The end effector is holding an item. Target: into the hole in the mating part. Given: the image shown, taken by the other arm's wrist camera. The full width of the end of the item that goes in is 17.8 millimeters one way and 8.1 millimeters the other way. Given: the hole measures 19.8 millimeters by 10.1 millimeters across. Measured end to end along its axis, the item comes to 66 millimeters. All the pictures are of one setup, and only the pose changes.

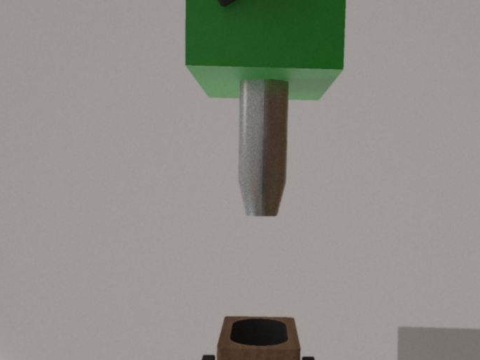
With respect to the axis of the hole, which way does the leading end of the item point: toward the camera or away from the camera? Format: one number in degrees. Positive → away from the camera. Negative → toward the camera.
0
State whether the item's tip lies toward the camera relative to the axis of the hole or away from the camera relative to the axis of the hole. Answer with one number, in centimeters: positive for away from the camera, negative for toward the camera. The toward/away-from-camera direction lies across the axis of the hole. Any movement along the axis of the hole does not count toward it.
0.00
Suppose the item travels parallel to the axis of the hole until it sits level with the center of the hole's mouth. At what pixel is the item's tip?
(259, 331)
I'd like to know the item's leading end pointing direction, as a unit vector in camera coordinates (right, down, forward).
[-0.02, 0.99, 0.13]
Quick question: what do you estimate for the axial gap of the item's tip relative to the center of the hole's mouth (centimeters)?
2.12 cm

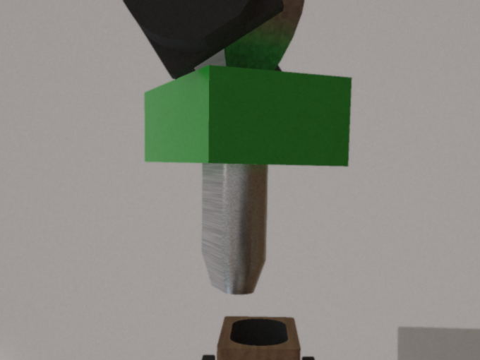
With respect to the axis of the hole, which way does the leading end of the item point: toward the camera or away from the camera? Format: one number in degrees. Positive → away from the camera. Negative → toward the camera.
1
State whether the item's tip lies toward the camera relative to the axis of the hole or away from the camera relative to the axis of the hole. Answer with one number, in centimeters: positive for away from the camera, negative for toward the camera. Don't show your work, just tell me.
-0.01
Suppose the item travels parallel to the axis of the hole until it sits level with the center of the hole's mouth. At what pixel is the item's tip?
(231, 330)
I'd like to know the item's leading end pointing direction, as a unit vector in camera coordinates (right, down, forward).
[-0.02, 0.99, 0.14]
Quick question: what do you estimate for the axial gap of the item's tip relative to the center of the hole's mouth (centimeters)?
0.78 cm

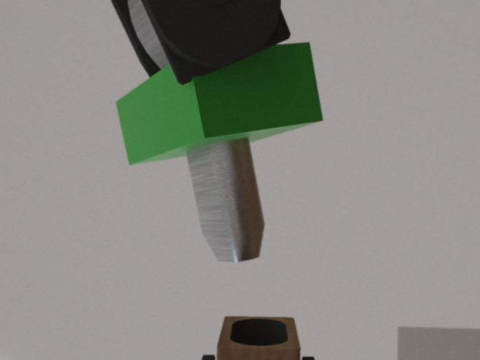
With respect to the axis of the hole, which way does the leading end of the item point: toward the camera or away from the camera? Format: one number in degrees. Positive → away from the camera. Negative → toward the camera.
-1
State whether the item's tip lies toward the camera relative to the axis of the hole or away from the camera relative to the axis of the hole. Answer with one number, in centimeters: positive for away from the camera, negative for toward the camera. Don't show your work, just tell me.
1.01
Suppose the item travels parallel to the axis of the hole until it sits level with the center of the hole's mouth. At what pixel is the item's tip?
(237, 318)
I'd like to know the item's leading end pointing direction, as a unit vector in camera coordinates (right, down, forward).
[0.18, 0.98, 0.12]
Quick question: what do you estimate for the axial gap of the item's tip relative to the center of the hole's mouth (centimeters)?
1.18 cm

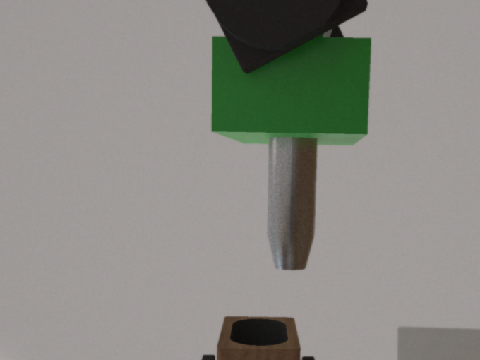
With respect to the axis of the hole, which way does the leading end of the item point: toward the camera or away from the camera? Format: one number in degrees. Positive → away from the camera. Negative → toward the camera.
0
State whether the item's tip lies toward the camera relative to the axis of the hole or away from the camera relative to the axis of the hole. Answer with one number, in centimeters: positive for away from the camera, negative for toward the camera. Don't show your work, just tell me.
-0.01
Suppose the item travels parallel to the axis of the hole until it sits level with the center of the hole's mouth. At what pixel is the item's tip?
(289, 331)
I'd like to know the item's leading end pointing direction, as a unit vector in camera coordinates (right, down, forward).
[-0.02, 0.99, 0.13]
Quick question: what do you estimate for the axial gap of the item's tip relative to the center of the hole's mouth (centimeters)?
1.22 cm

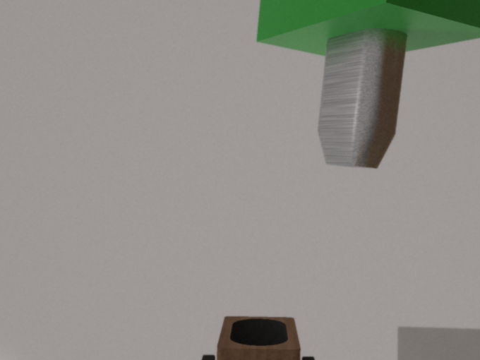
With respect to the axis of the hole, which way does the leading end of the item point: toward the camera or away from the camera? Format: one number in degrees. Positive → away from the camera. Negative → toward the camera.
-1
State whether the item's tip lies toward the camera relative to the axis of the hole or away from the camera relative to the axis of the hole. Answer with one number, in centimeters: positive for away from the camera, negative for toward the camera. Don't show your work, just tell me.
0.21
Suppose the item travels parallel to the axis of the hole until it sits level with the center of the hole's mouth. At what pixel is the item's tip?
(344, 331)
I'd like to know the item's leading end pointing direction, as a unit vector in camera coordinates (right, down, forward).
[-0.10, 0.99, 0.13]
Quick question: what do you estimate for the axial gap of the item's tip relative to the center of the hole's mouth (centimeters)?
2.99 cm
